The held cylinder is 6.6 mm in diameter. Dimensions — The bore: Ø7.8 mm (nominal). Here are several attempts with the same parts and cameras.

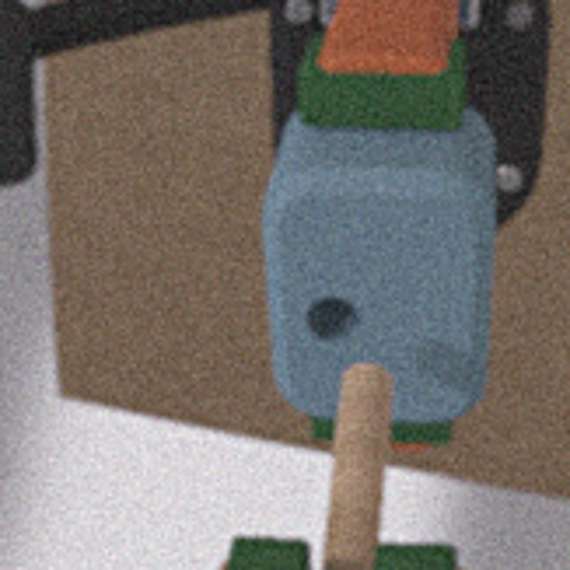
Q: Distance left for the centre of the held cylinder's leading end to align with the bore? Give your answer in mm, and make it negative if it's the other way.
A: 6

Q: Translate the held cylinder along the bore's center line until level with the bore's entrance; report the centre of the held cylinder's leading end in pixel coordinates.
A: (374, 331)

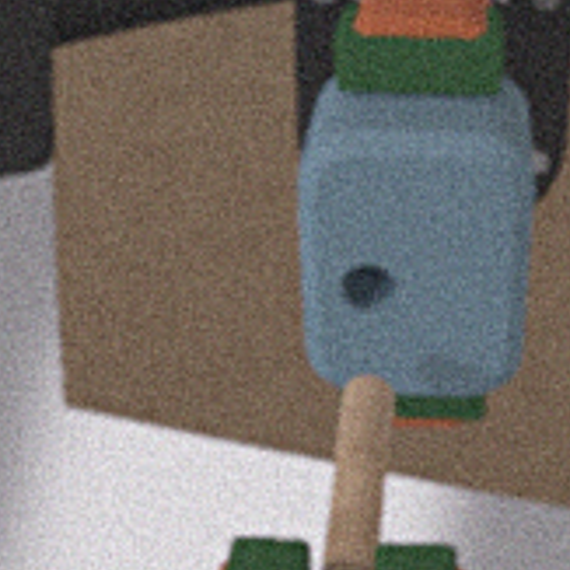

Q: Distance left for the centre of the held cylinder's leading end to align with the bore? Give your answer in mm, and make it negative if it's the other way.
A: 2

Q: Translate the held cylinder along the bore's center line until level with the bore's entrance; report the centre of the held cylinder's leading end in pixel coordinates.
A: (375, 342)

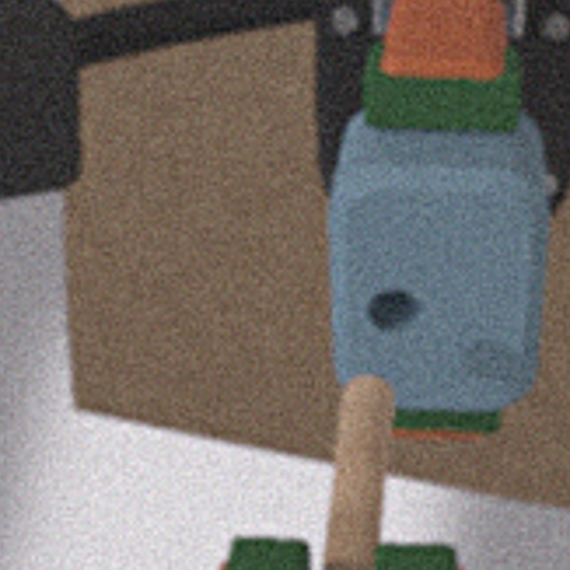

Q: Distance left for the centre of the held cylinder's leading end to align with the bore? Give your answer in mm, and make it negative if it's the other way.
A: -2

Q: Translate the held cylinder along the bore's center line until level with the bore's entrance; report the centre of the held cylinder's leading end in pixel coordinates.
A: (379, 310)
